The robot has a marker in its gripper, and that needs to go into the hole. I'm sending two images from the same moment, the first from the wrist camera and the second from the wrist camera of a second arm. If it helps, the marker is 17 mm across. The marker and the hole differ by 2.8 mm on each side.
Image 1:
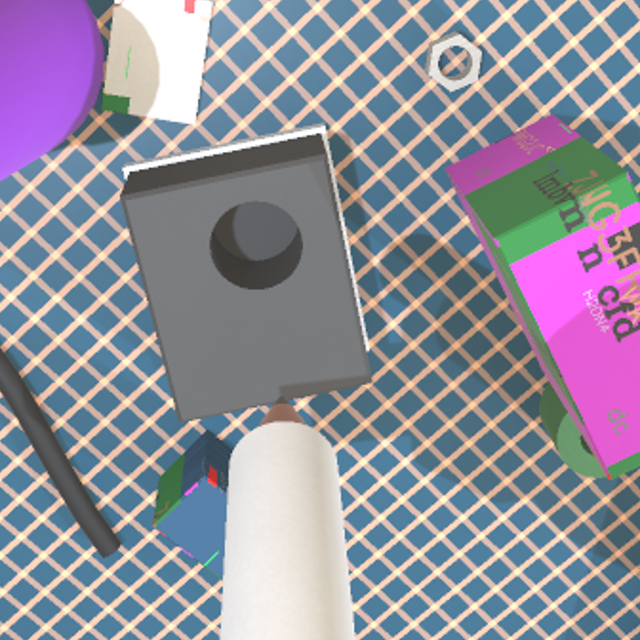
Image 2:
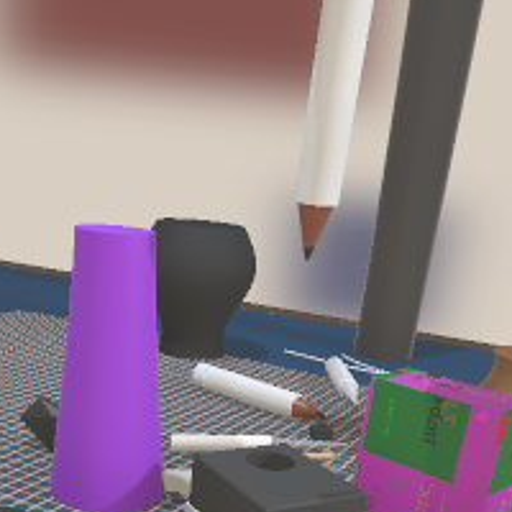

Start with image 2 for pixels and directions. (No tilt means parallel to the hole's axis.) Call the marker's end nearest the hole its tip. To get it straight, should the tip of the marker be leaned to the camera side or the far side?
Lean it 5° to the camera side.

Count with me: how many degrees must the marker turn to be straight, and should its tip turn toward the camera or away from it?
5 degrees, toward the camera.

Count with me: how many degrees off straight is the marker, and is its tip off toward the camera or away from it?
5 degrees, away from the camera.

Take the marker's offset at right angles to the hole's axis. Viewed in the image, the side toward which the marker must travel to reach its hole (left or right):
Left
